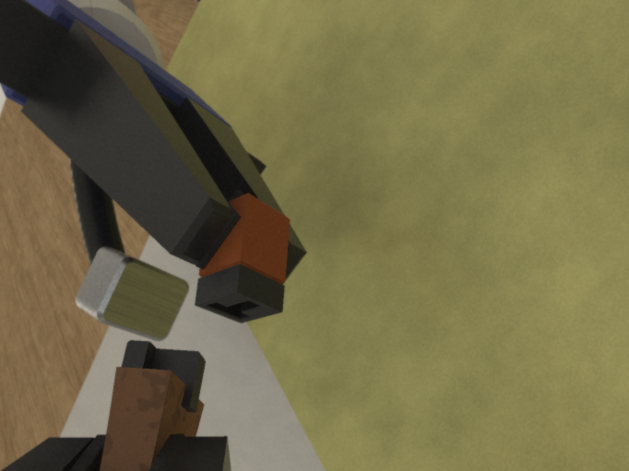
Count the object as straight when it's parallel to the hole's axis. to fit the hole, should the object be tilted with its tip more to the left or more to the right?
left

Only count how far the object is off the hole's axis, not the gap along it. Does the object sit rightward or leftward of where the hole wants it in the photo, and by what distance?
Leftward, 11 mm

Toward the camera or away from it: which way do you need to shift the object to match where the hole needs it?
Away

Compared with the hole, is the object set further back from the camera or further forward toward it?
Further forward

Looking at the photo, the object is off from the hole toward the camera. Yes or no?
Yes
